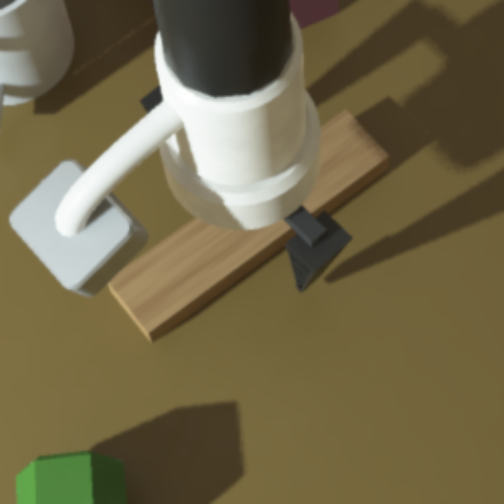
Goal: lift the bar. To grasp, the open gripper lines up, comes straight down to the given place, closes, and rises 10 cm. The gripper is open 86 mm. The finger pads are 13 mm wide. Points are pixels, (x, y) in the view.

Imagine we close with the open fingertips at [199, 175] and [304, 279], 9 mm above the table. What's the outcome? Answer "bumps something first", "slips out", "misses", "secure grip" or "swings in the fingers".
secure grip
